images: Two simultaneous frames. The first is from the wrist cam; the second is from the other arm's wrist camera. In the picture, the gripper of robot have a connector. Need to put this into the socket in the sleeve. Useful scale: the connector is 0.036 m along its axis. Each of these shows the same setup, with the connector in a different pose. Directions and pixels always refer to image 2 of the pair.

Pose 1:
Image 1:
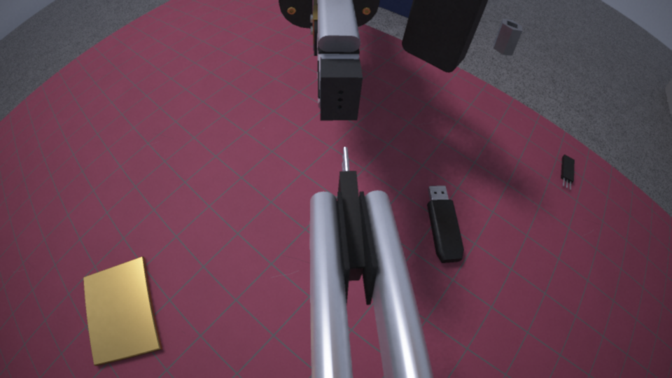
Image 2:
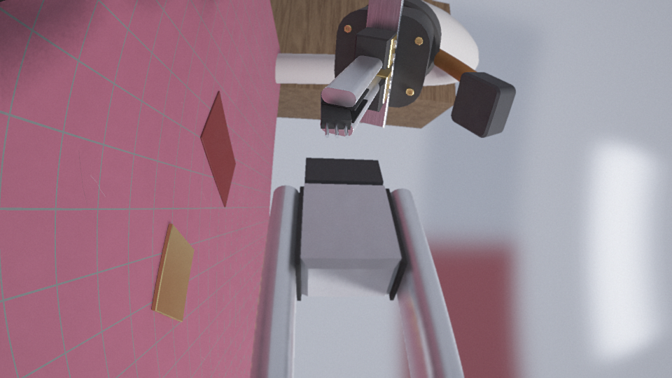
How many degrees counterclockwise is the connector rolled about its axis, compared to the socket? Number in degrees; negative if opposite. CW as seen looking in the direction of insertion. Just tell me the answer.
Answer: 0
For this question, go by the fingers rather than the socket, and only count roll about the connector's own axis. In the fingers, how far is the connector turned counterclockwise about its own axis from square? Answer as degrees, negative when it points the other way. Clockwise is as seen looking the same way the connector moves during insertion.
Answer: 0
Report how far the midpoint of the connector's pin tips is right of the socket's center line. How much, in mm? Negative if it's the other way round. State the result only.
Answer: 0
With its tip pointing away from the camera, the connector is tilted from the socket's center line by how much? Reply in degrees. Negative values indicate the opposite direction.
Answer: 0
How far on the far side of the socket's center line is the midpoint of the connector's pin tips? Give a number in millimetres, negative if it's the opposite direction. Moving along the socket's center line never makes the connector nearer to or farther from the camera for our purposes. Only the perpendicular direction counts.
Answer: 0
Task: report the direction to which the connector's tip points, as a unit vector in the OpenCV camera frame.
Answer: [0.04, 0.63, -0.77]

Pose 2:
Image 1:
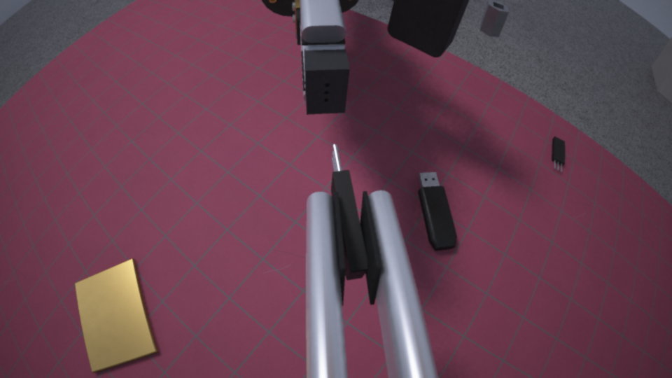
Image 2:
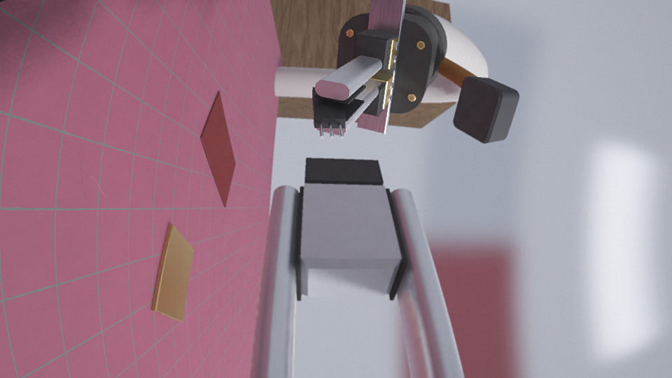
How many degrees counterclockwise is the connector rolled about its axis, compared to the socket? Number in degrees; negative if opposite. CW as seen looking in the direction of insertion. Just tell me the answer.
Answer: 0
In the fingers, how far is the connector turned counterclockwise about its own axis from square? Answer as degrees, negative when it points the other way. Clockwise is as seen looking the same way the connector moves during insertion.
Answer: 0
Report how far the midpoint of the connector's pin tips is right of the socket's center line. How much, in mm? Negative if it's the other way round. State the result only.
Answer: -2
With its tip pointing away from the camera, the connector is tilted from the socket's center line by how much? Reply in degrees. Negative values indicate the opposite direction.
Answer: 4
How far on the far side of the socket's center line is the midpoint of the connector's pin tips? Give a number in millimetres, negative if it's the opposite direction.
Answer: -1
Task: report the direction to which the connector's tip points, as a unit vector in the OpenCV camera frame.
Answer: [0.09, 0.68, -0.72]

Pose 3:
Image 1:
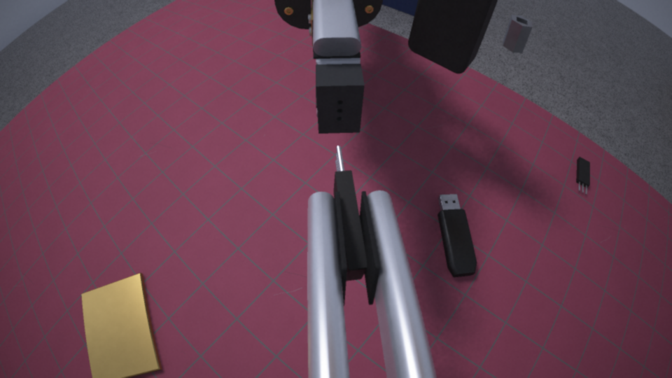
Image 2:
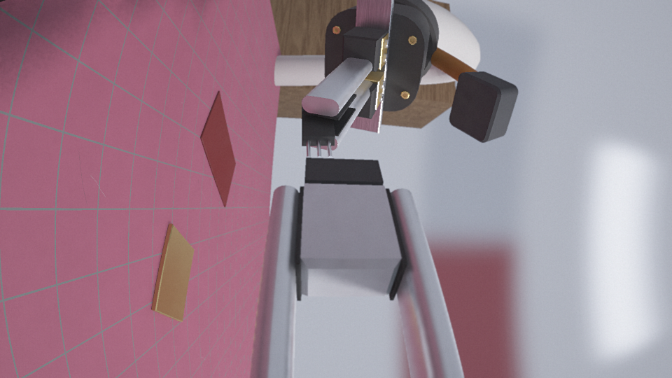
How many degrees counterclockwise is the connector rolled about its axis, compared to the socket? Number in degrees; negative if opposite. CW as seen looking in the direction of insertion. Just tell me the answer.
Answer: -2
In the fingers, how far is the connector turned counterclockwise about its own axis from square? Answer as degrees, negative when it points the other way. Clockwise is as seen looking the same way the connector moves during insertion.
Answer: 0
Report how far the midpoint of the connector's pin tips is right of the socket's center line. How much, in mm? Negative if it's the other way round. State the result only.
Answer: -6
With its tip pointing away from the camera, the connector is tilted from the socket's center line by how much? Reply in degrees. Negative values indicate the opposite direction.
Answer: 4
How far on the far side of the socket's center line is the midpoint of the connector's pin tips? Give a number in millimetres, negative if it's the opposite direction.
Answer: 1
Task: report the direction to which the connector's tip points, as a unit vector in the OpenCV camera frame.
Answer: [0.08, 0.69, -0.72]
